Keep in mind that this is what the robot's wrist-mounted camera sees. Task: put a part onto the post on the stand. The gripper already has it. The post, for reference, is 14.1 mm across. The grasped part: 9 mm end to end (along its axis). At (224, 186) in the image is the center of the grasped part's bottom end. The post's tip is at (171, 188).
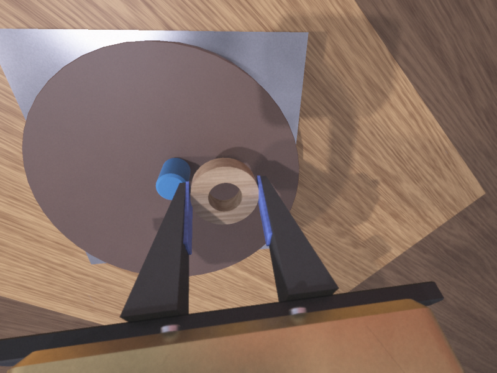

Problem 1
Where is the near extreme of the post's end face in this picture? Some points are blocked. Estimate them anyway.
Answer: (172, 177)

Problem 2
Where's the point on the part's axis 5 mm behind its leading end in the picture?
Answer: (224, 192)

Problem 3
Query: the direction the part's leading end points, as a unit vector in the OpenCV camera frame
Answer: [-0.15, -0.51, 0.85]

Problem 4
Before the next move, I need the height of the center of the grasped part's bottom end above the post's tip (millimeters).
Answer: 1

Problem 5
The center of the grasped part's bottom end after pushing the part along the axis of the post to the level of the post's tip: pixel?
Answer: (223, 185)
